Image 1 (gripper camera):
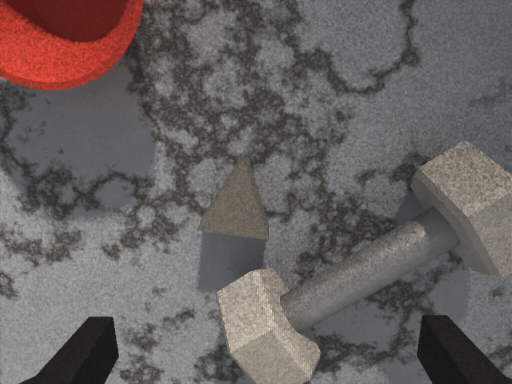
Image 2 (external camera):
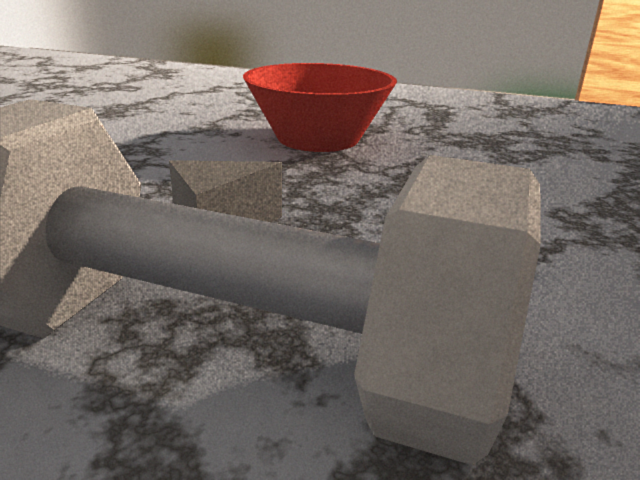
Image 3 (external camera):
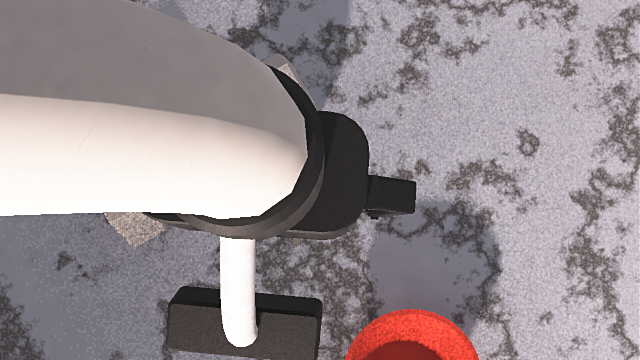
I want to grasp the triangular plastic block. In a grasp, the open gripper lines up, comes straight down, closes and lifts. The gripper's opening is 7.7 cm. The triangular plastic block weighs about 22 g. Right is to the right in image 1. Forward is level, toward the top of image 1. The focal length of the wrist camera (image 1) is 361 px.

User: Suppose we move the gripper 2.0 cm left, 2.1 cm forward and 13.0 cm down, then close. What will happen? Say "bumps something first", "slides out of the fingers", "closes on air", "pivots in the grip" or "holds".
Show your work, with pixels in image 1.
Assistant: Open fingertips: (164, 156) and (296, 154)
Their height above the table: 0.9 cm
Way in: clear.
The fingers overlap it by 1.8 cm from their tips.
Width at the pads: 0.5 cm
Once gripped, the pads press on it about 25° from head-on.
Weight: about 22 g
Center of mass: (237, 203), 2.6 cm horizontally from the middle of where it's gripped
The pads can hold that.
Answer: holds

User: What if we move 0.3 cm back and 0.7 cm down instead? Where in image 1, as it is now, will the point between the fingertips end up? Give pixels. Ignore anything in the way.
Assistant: (265, 327)

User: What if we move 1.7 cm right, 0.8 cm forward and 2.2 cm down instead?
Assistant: (320, 266)
